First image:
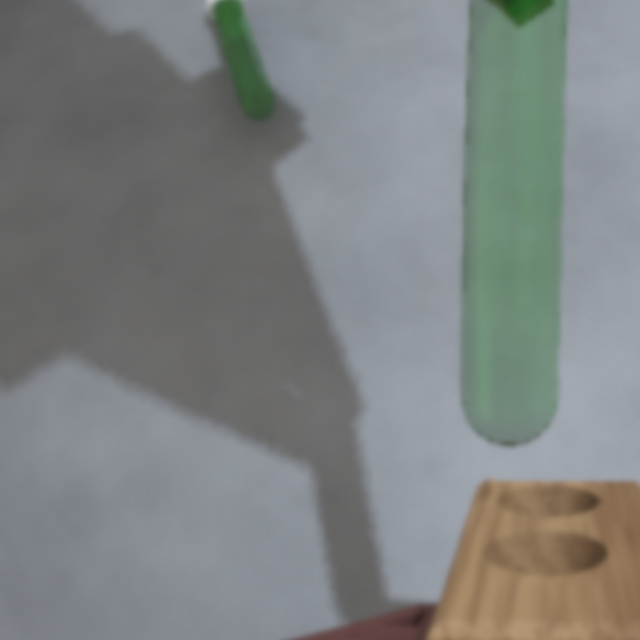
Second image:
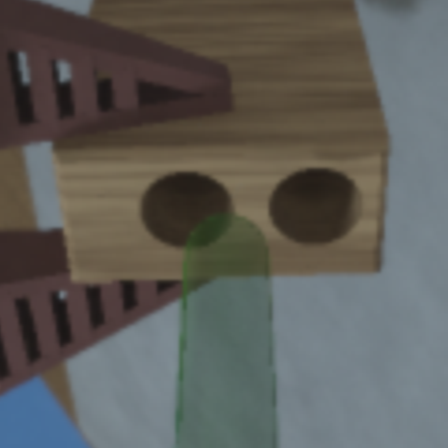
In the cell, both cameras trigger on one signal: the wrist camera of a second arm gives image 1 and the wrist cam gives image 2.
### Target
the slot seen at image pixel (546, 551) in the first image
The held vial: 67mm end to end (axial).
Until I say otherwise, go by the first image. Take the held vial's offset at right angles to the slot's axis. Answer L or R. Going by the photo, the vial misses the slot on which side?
L
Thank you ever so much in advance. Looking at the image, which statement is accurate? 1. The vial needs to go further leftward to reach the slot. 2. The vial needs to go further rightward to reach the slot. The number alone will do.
2
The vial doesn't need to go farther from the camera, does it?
No, it doesn't.
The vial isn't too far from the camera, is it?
Yes, it is.
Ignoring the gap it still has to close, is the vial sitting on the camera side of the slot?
No
